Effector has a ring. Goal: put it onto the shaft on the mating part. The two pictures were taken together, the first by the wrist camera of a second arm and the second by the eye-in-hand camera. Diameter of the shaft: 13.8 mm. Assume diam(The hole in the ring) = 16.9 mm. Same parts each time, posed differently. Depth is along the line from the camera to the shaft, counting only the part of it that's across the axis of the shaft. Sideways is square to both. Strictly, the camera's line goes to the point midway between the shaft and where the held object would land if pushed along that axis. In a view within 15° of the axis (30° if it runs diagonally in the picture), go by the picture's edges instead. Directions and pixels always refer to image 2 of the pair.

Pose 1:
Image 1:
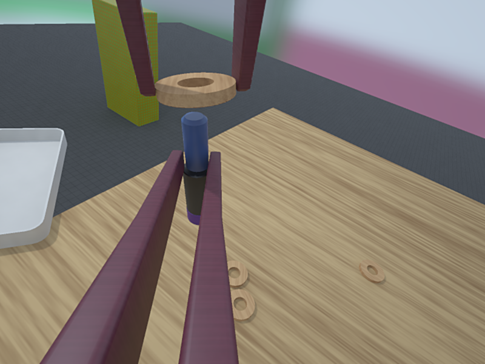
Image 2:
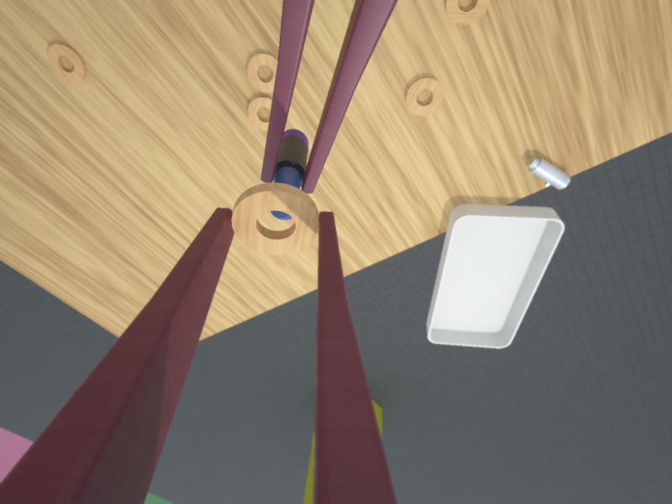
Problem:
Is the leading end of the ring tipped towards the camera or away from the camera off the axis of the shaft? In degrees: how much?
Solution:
Towards, 6°
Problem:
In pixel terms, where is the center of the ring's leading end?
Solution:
[276, 216]

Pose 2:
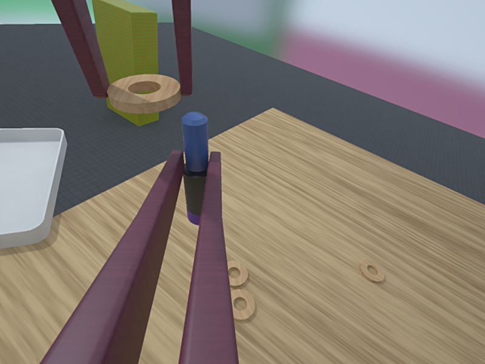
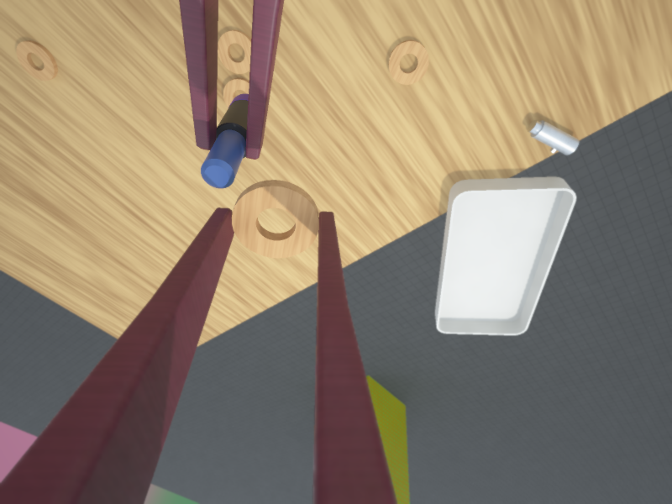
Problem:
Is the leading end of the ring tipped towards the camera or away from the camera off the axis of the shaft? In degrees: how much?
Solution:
Away, 2°
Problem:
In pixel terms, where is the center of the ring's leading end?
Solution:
[276, 217]

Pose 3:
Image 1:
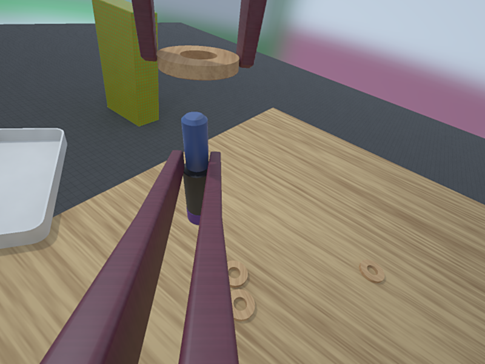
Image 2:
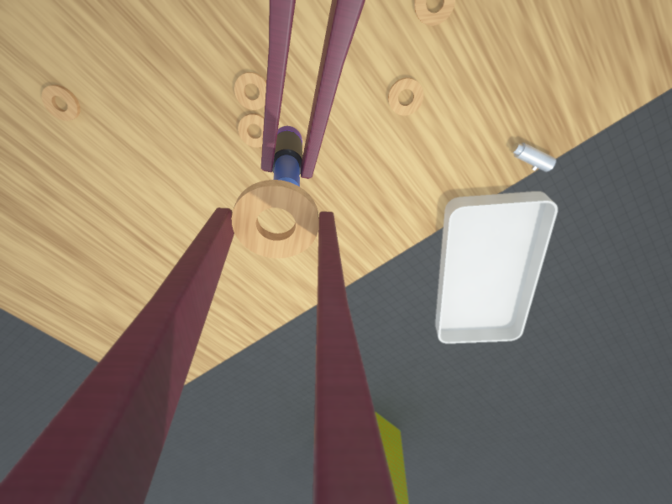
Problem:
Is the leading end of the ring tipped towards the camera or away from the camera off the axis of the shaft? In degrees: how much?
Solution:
Towards, 2°
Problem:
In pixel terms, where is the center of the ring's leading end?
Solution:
[276, 217]

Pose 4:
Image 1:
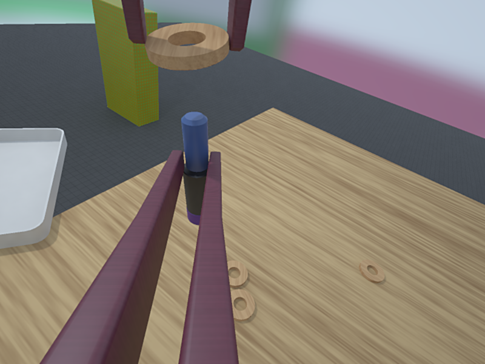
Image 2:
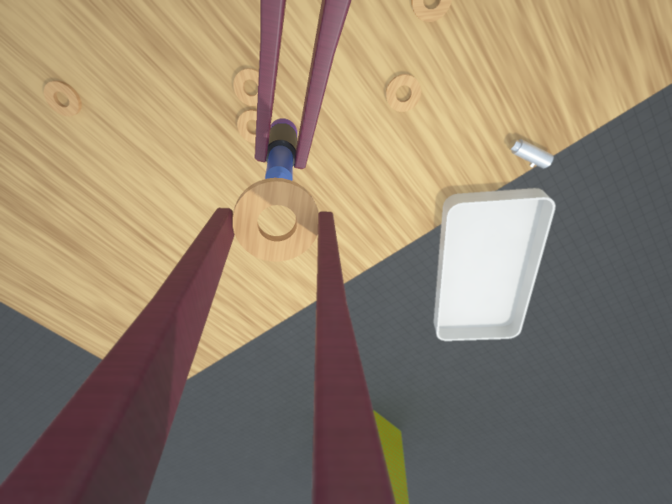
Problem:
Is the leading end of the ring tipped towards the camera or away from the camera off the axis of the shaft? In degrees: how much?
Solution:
Away, 9°
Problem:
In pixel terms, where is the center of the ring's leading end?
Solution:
[276, 218]

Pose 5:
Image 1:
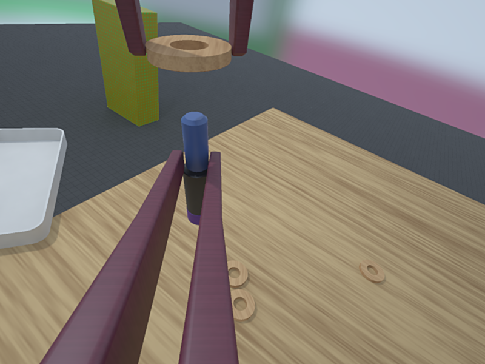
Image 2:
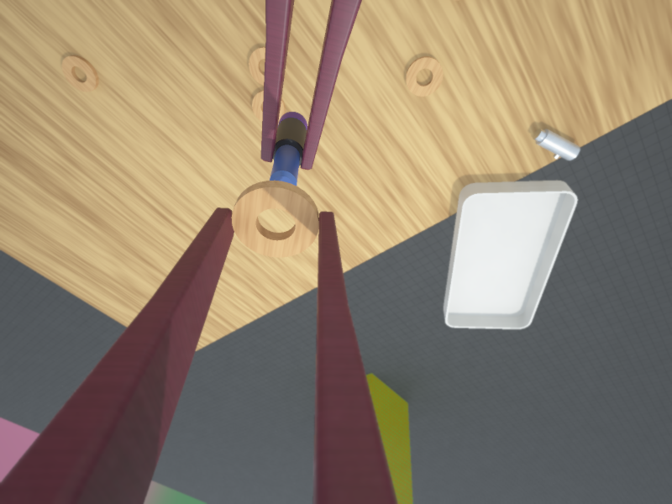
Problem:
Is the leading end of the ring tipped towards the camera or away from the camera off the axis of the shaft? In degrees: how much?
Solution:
0°
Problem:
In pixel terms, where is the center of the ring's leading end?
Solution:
[277, 217]

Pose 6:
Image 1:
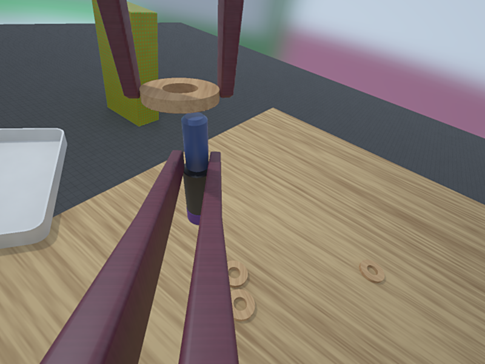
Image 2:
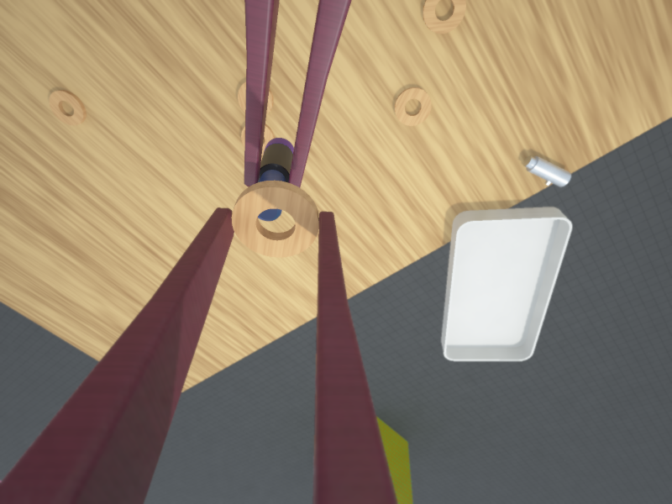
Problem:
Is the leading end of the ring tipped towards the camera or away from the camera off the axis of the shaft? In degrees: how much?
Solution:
Towards, 5°
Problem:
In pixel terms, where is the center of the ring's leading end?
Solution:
[277, 217]
